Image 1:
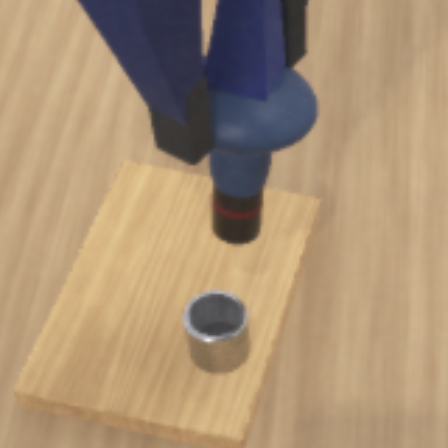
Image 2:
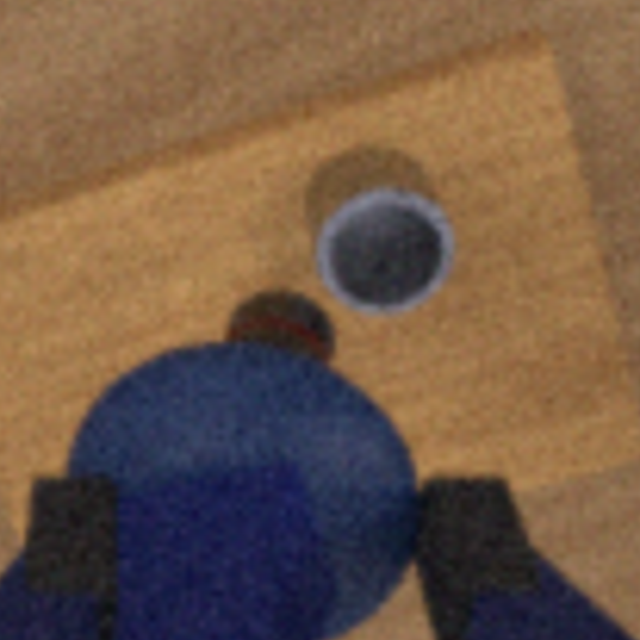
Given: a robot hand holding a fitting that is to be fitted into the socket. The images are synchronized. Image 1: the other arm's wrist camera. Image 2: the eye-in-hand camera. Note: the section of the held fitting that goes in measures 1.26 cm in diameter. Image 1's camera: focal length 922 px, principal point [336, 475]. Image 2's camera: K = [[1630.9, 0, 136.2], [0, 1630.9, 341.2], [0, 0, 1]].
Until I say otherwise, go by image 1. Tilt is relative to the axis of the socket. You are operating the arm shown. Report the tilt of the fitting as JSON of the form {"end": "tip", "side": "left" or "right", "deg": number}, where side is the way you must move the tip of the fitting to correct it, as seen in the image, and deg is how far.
{"end": "tip", "side": "right", "deg": 7}

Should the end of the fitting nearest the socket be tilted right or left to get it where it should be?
right

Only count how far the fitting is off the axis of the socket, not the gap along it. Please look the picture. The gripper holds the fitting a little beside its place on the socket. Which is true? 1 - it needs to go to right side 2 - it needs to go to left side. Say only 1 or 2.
2

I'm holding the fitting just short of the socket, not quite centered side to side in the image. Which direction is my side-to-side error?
Rightward.

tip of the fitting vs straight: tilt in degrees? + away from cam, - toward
-8°

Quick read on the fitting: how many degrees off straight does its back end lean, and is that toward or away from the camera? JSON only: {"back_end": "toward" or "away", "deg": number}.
{"back_end": "away", "deg": 8}

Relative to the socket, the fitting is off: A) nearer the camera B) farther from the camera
B

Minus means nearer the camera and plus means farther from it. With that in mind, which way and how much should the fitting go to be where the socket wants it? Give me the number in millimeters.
-12 mm

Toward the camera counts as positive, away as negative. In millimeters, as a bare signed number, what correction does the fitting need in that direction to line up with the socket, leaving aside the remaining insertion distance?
12
